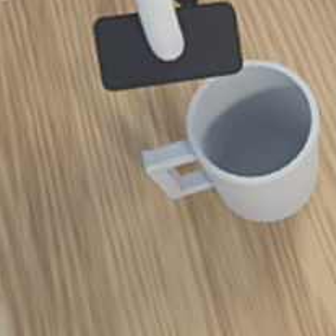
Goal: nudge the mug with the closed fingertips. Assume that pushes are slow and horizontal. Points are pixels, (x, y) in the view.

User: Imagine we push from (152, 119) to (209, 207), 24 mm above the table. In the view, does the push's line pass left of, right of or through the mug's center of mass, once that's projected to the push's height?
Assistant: Left of it

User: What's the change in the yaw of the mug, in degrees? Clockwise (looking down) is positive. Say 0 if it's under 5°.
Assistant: -46
